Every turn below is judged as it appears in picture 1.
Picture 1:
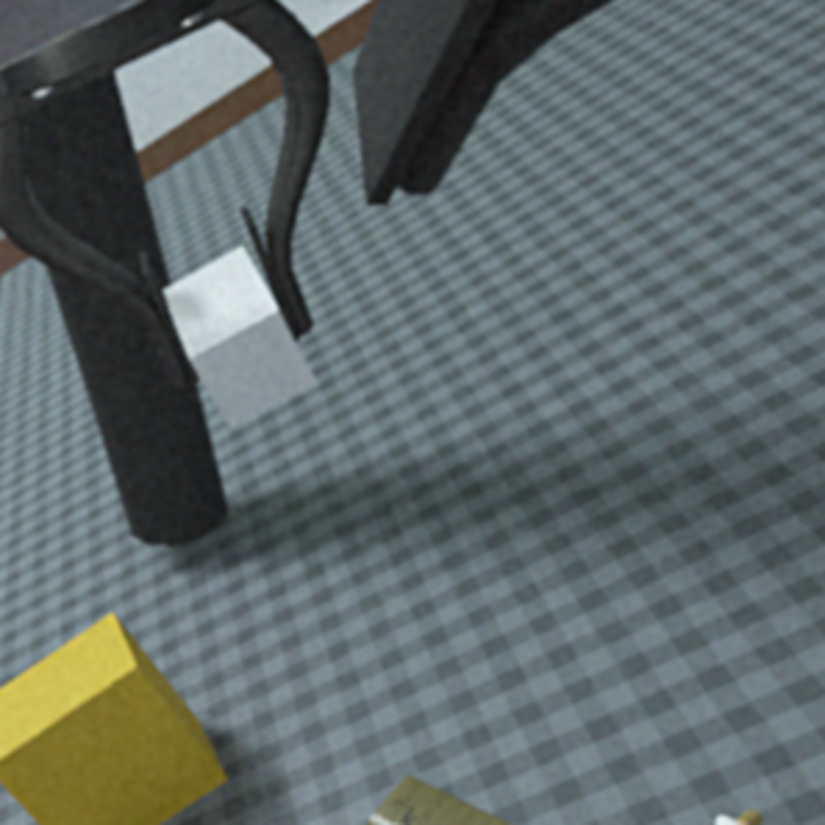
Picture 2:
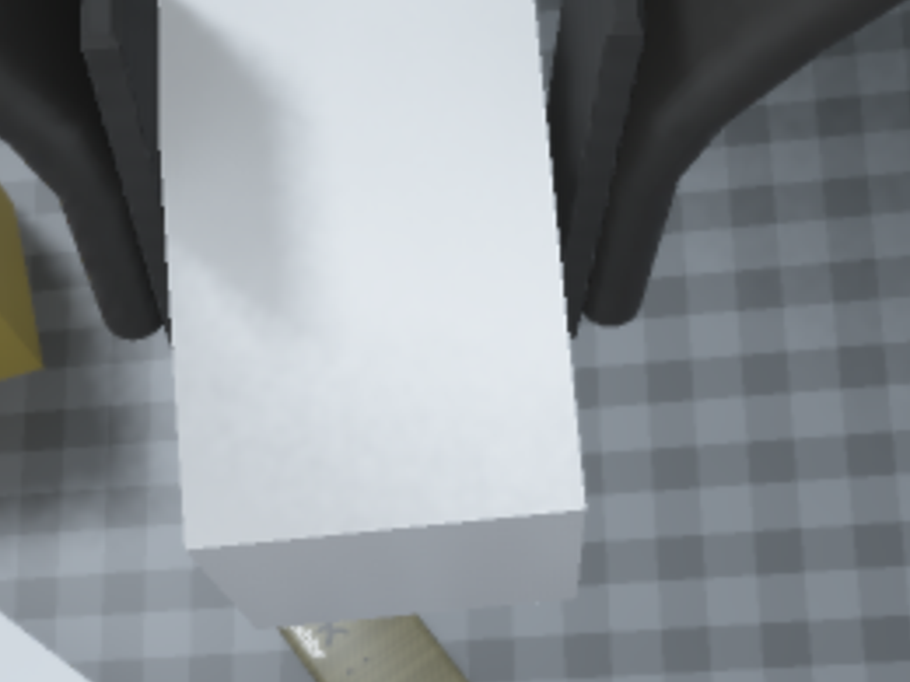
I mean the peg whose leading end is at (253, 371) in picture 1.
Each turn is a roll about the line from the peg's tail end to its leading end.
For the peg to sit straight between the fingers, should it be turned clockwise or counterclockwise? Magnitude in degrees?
Clockwise, 5 degrees
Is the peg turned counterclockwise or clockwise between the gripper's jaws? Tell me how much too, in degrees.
Counterclockwise, 5 degrees
